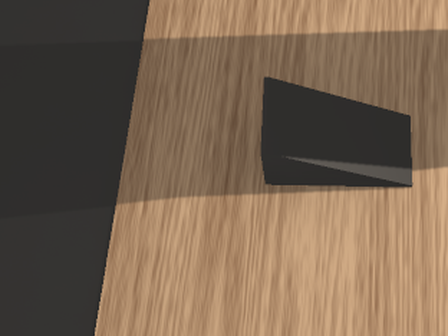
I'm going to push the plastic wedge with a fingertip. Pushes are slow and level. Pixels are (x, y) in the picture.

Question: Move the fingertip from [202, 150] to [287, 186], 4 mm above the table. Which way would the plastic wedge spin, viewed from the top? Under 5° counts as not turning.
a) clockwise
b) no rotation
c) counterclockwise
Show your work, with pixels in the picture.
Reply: In the picture, it goes mostly right.
The center of mass is at [318, 139]. Projected to the push's height, it's at [317, 147].
The push's line passes below the center of mass.
Pushing right, below the center of mass, turns it counterclockwise.
Answer: c
